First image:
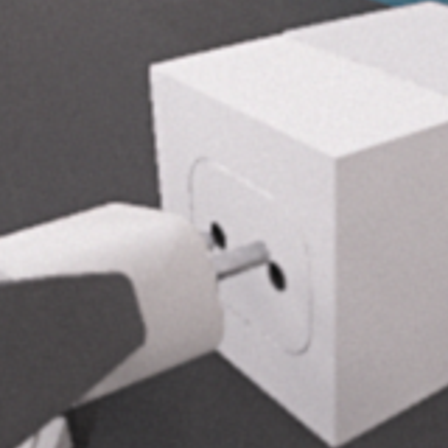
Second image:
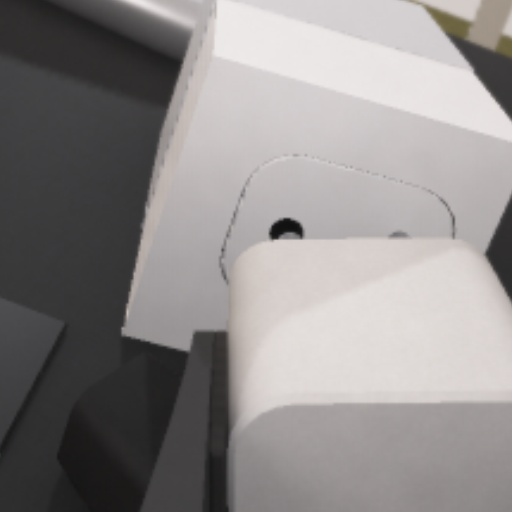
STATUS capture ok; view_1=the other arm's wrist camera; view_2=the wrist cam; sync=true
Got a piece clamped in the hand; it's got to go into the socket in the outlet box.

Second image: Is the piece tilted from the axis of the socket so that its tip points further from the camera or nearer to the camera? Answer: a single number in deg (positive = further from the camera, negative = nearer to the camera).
1

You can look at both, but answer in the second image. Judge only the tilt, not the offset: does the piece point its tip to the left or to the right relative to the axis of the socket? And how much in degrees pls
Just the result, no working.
Left, 1°

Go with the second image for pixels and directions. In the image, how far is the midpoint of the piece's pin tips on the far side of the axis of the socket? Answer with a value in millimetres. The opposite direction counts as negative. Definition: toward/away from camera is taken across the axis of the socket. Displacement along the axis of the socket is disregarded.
-2

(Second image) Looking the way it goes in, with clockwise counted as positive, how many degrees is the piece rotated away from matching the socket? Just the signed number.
-17
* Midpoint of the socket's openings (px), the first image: [246, 255]
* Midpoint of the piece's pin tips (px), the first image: [236, 245]
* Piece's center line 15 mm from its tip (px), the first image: [164, 270]
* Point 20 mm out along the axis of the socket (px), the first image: [151, 292]
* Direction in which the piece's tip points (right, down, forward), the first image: [0.77, -0.28, 0.57]
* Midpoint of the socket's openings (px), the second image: [337, 247]
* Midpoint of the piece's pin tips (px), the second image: [343, 241]
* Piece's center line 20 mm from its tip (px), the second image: [364, 323]
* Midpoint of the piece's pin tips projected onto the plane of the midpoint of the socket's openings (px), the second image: [342, 233]
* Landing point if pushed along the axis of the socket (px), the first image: [245, 242]

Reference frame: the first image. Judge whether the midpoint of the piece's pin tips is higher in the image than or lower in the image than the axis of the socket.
Higher

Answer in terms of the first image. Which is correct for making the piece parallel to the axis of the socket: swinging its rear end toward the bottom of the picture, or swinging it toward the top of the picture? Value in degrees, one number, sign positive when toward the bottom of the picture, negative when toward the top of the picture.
1
